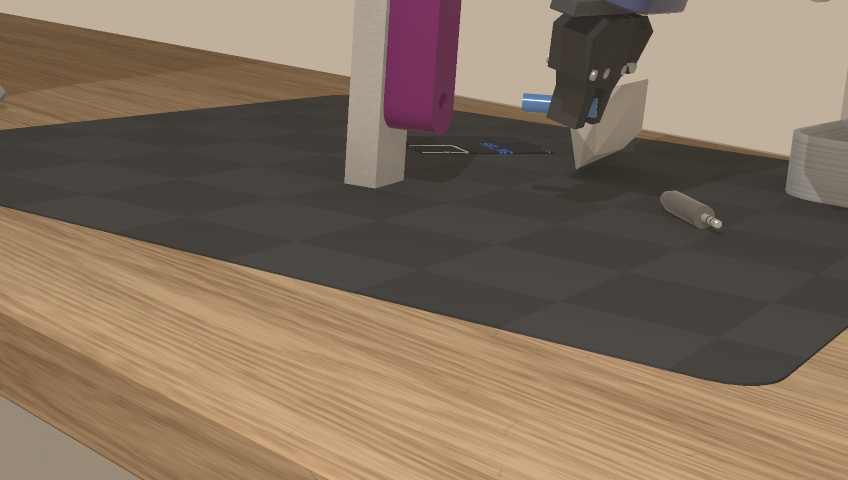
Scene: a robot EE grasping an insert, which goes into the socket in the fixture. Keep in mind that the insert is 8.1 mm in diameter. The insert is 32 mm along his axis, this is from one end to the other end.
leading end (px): (523, 102)
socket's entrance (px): (443, 101)
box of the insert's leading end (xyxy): [521, 93, 524, 111]
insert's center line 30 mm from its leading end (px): (592, 107)
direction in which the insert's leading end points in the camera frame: [-0.98, -0.10, 0.17]
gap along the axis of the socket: 38.0 mm
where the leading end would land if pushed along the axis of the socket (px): (444, 92)

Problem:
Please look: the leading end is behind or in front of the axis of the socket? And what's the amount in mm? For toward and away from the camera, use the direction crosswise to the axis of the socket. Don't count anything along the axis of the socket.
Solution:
in front, 0.3 mm

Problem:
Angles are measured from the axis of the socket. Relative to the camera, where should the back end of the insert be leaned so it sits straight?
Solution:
Toward the camera

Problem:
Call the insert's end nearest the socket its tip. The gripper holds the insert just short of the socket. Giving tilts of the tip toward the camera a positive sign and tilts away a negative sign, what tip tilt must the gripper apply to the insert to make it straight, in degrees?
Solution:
-16°

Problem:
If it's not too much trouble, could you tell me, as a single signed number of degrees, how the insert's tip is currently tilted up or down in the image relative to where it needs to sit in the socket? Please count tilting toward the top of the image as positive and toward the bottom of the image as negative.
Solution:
-3°

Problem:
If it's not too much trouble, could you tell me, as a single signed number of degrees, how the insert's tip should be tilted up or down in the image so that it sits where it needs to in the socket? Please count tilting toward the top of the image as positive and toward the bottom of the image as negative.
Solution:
+3°

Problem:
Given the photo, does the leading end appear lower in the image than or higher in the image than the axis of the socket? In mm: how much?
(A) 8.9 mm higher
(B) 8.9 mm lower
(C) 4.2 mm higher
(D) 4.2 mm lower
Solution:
C

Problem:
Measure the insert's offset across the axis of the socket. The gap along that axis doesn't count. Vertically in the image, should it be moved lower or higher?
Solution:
Lower
